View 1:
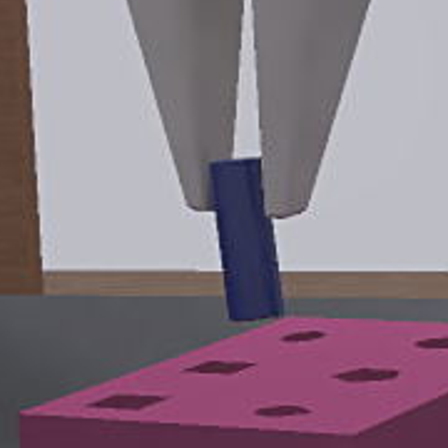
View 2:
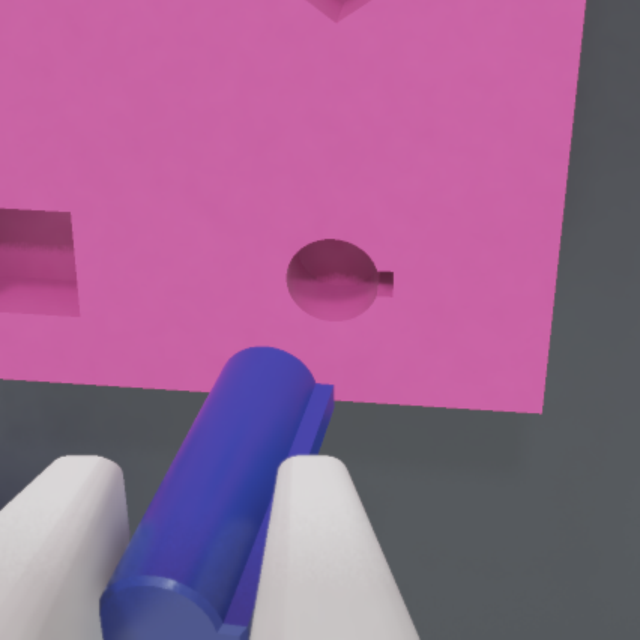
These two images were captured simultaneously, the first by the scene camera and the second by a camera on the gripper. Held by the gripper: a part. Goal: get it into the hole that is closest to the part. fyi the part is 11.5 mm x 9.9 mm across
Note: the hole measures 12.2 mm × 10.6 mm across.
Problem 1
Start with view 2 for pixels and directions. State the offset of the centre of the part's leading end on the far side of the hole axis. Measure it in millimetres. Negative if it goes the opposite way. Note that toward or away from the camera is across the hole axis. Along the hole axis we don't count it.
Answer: 2.6
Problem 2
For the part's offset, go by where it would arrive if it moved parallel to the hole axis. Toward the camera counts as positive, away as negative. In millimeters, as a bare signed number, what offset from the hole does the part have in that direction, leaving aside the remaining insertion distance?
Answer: -2.6
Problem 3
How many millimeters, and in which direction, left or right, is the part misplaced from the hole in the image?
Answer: 3.6 mm, left
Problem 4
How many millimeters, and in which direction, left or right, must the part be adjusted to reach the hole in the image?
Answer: 3.6 mm, right
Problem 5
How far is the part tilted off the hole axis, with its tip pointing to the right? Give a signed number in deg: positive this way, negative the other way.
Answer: 5.2
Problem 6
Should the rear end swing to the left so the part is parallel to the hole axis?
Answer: no
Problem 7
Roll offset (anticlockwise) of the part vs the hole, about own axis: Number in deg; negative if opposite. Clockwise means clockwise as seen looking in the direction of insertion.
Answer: 1.7
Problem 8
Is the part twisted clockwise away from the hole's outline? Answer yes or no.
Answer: No
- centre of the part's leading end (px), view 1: x=253, y=317
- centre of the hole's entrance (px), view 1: x=280, y=411
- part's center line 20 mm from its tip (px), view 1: x=240, y=219
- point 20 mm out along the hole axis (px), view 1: x=275, y=313
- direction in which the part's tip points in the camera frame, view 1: [0.13, 0.99, 0.04]
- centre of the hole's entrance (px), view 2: x=332, y=281
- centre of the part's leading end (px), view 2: x=269, y=387
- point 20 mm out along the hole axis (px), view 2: x=310, y=379
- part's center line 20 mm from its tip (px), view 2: x=208, y=522
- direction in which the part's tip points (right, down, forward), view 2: [0.16, -0.39, 0.91]
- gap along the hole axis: 19.2 mm
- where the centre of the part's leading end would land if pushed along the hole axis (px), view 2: x=296, y=292
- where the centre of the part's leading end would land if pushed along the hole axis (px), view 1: x=258, y=411
